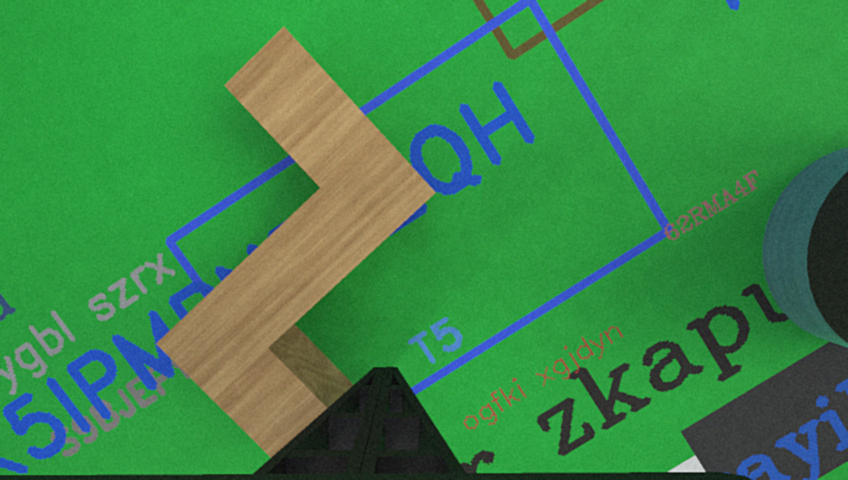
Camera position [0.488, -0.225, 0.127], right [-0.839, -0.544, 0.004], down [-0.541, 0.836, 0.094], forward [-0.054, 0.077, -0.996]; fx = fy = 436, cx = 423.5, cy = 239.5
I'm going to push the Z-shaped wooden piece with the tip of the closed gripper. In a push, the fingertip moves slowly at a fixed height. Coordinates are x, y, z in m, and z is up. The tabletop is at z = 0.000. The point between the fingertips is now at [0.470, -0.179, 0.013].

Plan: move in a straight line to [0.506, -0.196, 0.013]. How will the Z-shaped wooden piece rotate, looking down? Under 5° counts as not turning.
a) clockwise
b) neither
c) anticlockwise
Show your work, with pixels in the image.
The push goes from [385, 376] to [302, 252].
In the image, it goes mostly up.
The center of mass is at [305, 262].
The push's line passes through the center of mass.
Pushing up, through the center of mass, slides it with almost no turn.
Answer: b
